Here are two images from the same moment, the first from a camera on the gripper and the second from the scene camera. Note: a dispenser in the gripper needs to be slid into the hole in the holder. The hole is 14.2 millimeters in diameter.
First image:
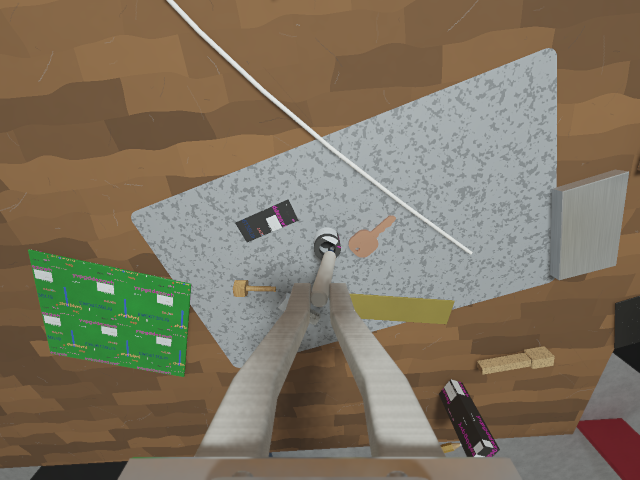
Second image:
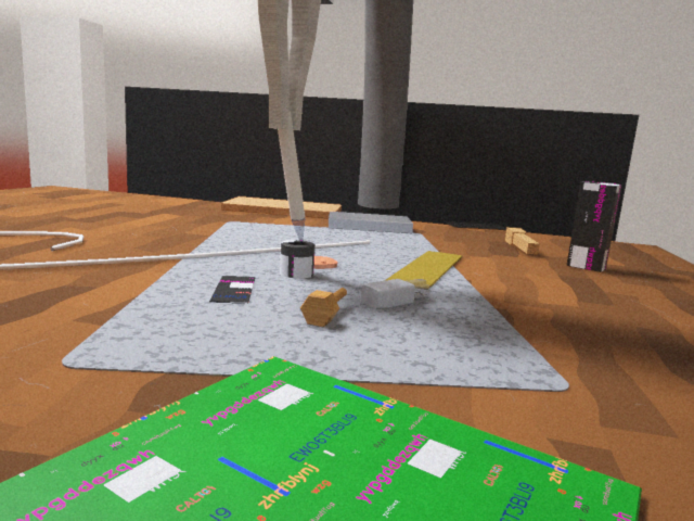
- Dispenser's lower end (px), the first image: (331,250)
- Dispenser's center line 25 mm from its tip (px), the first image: (328,260)
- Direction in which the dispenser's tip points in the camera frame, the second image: [0.11, 0.95, 0.29]
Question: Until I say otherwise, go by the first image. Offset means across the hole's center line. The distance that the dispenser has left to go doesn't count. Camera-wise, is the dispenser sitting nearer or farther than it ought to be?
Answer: farther
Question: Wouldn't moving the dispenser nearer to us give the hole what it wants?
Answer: Yes
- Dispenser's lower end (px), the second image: (301,242)
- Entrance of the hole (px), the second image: (298,243)
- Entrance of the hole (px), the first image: (327,249)
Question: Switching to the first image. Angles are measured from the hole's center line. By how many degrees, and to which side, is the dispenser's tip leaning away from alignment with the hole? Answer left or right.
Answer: 6 degrees, right
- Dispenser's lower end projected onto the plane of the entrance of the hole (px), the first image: (331,250)
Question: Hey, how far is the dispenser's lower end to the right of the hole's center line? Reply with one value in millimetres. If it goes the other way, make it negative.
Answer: 3
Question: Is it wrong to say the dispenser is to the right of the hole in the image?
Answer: No
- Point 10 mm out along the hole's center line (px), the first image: (327,254)
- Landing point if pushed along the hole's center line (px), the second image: (301,242)
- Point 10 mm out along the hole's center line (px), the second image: (298,228)
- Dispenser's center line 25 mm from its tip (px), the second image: (296,206)
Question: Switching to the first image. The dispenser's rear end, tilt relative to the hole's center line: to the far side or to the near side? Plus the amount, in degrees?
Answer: 9 deg to the near side
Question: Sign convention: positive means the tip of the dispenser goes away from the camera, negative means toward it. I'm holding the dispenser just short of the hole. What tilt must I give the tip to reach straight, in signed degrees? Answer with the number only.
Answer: -9
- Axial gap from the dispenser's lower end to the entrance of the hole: 0 mm
